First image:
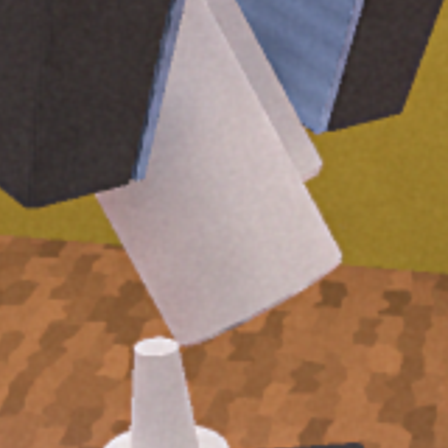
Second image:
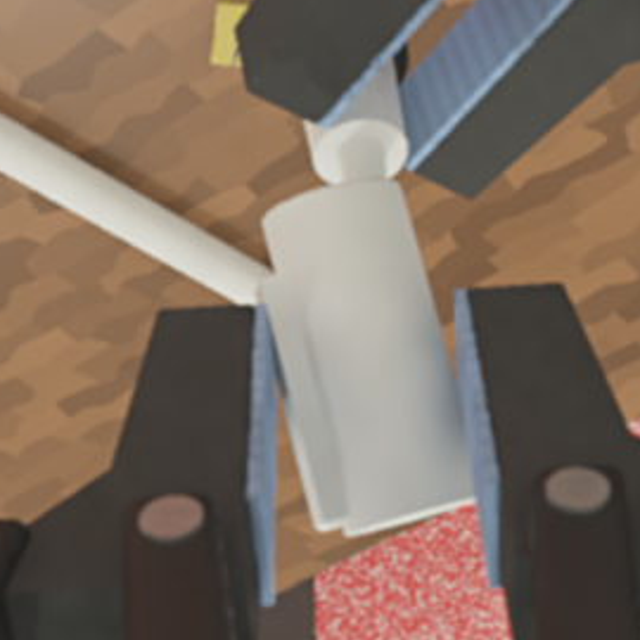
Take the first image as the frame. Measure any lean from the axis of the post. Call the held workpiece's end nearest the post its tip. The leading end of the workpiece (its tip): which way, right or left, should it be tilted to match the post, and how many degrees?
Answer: Left, 25°

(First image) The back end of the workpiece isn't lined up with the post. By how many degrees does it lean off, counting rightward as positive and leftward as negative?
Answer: -25°

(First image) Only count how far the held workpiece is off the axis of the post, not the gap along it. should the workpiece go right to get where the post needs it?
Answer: no

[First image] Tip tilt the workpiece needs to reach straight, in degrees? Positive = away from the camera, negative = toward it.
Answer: +17°

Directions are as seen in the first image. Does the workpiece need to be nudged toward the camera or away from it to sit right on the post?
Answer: Away from it

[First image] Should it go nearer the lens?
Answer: No
